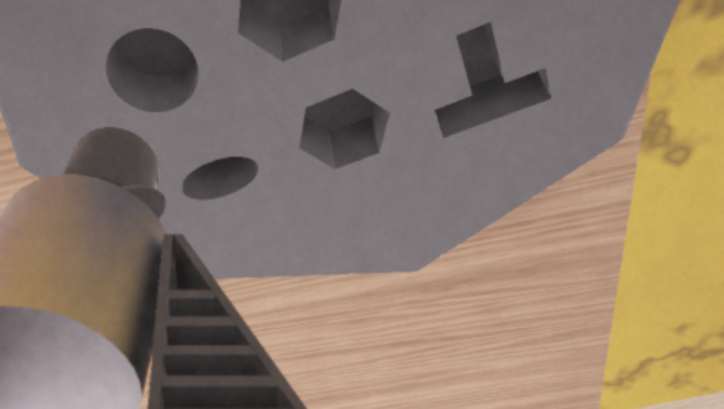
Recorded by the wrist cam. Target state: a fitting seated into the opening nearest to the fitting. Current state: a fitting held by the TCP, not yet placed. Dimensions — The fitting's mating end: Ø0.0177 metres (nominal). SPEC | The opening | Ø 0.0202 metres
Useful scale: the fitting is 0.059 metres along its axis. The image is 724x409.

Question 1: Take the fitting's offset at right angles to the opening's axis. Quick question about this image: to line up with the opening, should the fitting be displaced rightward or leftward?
It should be displaced rightward.
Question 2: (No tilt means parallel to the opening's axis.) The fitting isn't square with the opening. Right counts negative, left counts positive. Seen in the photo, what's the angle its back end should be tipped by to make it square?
-5°
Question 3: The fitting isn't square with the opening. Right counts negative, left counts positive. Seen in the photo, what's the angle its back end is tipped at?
5°
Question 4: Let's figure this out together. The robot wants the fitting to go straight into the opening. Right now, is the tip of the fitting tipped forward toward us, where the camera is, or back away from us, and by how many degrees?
Back away from us, 5 degrees.
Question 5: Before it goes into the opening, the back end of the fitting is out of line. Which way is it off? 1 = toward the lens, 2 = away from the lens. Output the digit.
1
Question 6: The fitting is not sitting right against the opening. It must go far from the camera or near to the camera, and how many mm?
Near to the camera, by 8 mm.
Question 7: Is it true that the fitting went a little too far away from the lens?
Yes
